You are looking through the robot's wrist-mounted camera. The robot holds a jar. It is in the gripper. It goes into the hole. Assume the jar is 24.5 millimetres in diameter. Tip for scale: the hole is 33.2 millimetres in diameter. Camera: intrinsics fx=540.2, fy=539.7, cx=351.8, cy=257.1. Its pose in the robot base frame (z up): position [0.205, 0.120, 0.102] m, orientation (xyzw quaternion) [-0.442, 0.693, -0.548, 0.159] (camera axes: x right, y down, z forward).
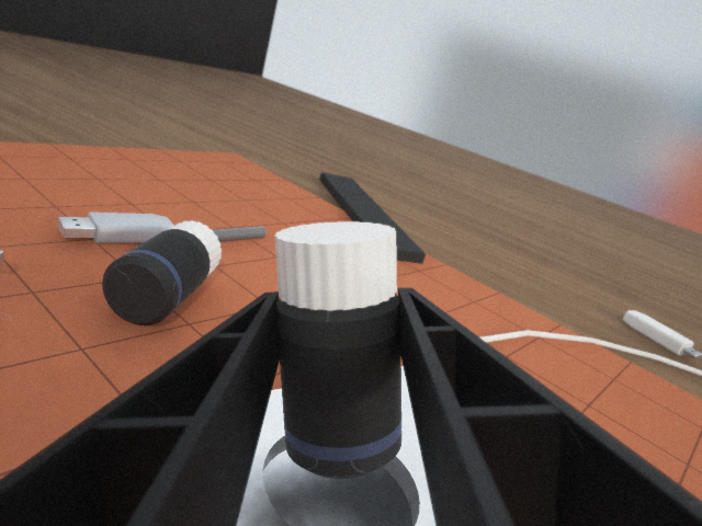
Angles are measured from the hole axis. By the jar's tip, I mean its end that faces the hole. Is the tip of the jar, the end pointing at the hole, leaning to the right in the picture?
Yes
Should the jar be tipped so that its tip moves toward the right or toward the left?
Its tip should move toward the left.
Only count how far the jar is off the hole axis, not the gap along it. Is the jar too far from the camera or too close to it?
Too far from the camera, by 5.3 mm.
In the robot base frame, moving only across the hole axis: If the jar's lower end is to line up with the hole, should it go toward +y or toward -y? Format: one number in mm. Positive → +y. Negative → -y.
2.7
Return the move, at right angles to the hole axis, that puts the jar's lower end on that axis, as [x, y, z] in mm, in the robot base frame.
[-4.9, 2.7, 0.0]
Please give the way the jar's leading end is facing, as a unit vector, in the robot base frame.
[-0.28, -0.16, -0.95]
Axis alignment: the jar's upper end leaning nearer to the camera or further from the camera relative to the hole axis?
Further
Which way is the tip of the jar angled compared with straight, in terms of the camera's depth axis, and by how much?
Toward the camera, 4°
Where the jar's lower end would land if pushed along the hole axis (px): (340, 461)
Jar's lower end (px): (344, 448)
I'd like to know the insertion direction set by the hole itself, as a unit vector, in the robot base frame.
[0.00, 0.00, -1.00]
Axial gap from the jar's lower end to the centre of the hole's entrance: 3.5 mm
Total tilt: 19°
